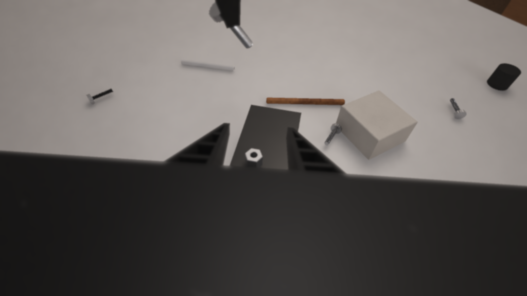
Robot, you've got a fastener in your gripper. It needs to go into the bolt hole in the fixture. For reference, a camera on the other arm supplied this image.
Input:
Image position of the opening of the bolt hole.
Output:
(253, 154)

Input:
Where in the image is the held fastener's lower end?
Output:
(249, 45)

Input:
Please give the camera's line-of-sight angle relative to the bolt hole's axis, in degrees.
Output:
37

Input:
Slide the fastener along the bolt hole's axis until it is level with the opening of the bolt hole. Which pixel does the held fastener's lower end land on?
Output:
(251, 155)

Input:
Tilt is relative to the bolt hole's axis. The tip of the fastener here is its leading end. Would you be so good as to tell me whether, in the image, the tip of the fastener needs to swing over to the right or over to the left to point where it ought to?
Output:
It needs to swing 31° over to the left.

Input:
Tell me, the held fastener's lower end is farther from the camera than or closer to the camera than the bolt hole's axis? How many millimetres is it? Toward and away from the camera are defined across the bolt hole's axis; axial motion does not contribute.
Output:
0.3 mm closer

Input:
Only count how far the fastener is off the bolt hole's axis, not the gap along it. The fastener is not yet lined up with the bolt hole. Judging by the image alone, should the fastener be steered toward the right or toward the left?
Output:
Toward the right

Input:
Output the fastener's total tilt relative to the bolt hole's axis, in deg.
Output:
33
